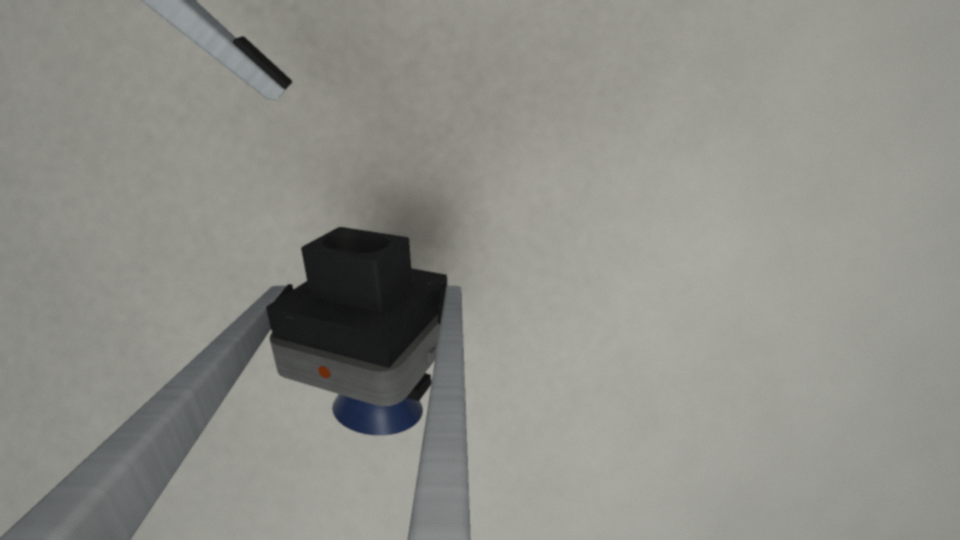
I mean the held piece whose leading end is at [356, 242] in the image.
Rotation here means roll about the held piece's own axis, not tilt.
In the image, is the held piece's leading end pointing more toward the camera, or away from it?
Toward
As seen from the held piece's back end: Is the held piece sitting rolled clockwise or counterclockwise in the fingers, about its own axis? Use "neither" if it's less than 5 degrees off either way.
Counterclockwise
